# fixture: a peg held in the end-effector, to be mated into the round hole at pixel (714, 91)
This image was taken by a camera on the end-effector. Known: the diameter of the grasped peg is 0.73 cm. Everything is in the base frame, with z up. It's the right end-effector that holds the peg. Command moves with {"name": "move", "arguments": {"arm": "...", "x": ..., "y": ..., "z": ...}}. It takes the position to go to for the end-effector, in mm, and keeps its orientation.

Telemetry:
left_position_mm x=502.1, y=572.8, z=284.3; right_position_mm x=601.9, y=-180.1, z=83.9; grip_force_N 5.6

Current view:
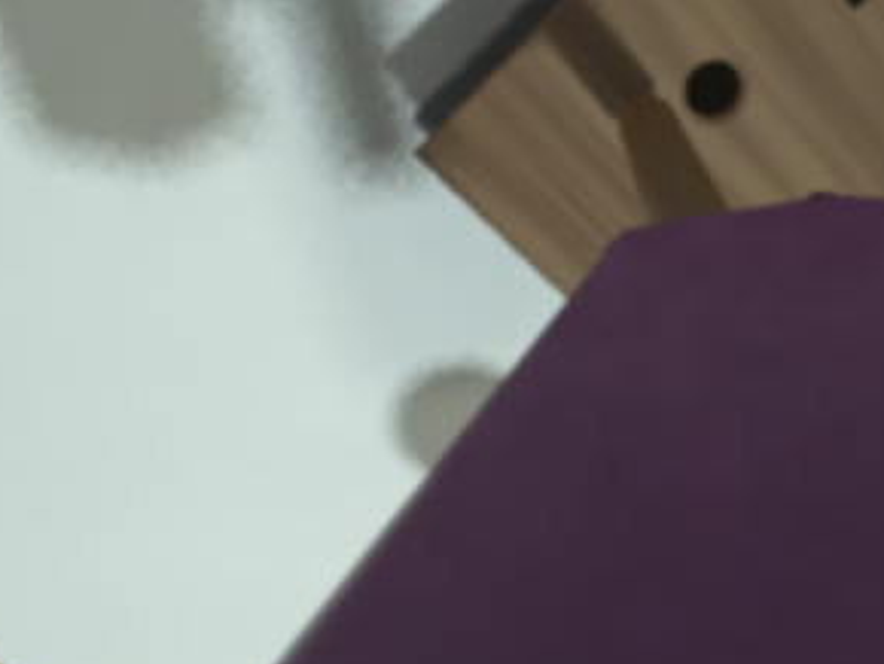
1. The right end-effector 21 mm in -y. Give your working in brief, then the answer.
Now at x=601.9, y=-180.1, z=83.9
Move by x=0.0, y=-21.0, z=0.0
x: 601.9 + 0.0 = 601.9
y: -180.1 - 21.0 = -201.1
z: 83.9 + 0.0 = 83.9
So: {"name": "move", "arguments": {"arm": "right", "x": 601.9, "y": -201.1, "z": 83.9}}
